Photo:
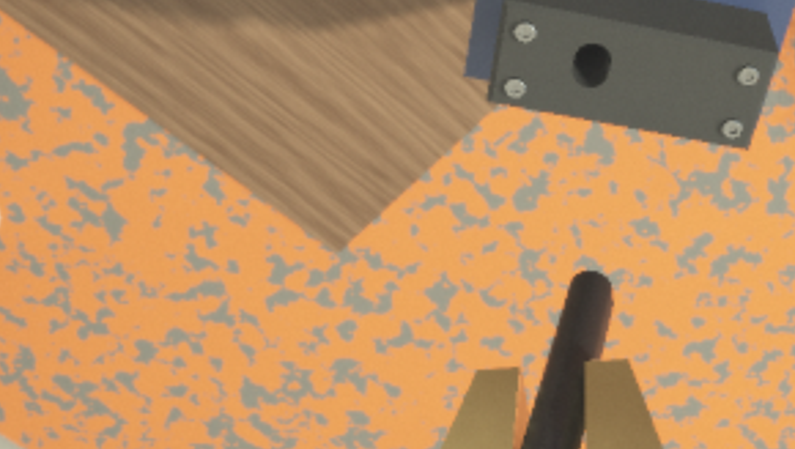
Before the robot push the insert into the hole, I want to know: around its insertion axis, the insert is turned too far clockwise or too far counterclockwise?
Too far counterclockwise
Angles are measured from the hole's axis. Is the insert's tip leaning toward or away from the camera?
It's leaning away from the camera.
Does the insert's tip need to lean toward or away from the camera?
It needs to lean toward the camera.
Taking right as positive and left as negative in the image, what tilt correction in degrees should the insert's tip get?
-8.5°
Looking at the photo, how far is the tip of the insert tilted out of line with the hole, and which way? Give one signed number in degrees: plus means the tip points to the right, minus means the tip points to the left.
8.5°
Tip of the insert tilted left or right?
Right
